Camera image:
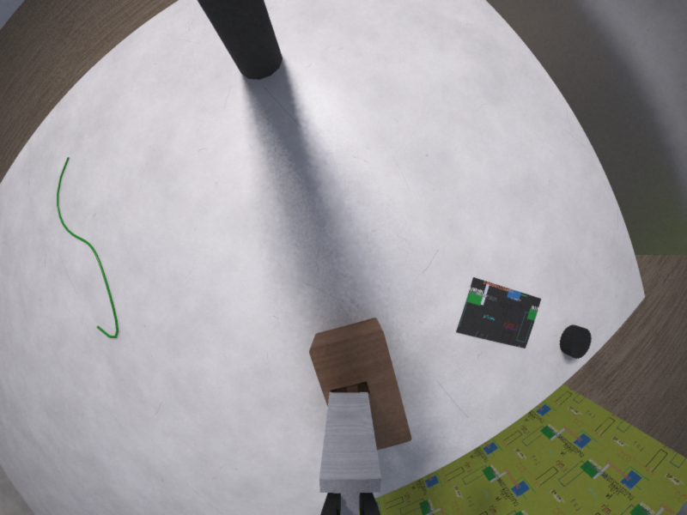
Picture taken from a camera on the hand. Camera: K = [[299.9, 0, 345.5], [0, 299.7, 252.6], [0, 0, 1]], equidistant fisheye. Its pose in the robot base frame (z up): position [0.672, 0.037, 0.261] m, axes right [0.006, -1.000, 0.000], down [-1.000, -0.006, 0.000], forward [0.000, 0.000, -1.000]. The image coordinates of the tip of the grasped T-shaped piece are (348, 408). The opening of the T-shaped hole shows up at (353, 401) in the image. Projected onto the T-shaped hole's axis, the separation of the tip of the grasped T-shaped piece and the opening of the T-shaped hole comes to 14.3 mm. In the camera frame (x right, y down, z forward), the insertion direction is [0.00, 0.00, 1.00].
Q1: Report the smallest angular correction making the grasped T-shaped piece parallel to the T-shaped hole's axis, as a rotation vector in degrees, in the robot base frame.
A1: [0, 0, 0]
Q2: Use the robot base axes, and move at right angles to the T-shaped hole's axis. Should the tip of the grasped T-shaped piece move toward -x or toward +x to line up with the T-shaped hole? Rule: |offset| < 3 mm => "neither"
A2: neither
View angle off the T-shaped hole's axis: 28 degrees
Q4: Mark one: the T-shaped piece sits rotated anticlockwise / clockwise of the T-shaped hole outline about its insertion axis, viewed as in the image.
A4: clockwise
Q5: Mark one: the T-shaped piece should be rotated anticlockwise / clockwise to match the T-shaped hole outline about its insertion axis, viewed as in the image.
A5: anticlockwise
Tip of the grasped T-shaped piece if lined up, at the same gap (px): (353, 410)
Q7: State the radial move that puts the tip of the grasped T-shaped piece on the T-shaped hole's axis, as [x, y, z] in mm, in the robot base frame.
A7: [-1.5, -3.8, 0.0]
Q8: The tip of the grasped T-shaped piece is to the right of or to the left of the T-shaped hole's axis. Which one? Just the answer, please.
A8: Left
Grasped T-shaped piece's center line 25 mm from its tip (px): (348, 426)
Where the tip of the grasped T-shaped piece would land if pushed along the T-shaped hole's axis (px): (348, 399)
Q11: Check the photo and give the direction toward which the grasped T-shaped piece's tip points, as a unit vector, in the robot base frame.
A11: [0.00, 0.00, -1.00]
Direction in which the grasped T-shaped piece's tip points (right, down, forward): [0.00, 0.00, 1.00]
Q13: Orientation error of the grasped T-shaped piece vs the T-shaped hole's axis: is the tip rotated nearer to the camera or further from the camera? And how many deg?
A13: 0 degrees
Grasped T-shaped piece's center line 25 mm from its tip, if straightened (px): (348, 426)
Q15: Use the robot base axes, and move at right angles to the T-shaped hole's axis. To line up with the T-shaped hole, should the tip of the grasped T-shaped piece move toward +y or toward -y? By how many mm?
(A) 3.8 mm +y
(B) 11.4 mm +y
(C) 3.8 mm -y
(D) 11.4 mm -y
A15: C
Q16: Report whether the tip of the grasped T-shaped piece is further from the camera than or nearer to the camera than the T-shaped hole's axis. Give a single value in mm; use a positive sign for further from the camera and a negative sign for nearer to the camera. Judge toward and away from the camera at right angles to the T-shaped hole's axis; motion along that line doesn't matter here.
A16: -1.7
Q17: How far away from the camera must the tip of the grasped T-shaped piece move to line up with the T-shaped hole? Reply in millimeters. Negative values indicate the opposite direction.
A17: +1.7
